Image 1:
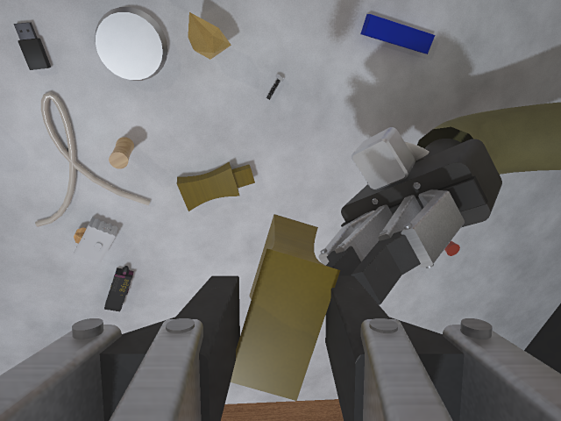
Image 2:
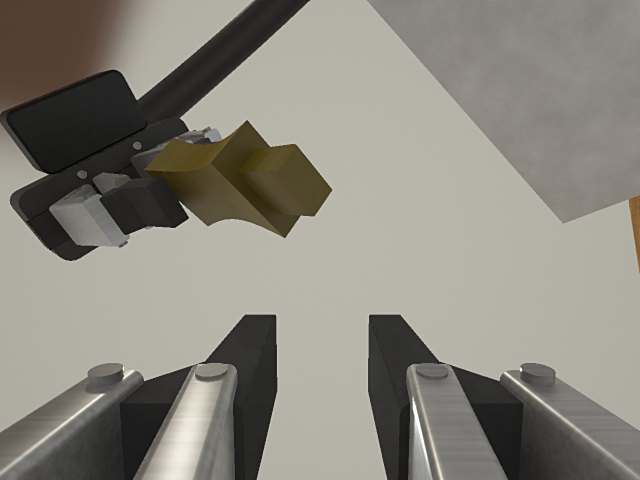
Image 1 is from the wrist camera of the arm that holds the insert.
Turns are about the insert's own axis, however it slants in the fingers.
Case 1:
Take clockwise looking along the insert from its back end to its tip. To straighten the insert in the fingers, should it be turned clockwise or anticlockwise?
Anticlockwise
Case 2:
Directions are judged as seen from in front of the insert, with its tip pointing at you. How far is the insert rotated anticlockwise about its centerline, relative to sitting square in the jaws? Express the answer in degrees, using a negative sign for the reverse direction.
17
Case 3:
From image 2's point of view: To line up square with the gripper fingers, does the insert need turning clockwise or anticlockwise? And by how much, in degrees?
Clockwise, 17 degrees
